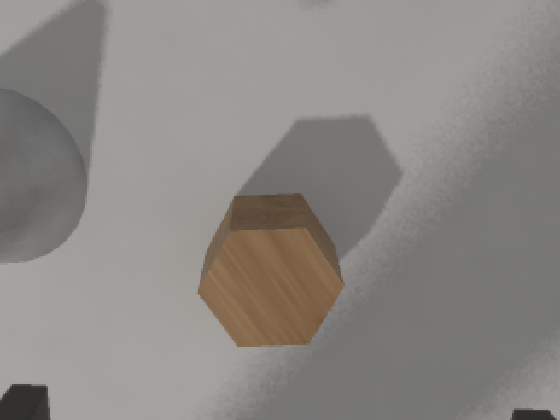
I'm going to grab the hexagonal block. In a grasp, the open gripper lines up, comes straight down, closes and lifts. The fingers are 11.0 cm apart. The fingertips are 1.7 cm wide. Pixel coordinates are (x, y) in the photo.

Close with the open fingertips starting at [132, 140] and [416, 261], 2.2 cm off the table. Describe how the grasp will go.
A finger catches its edge, and pushes it aside.
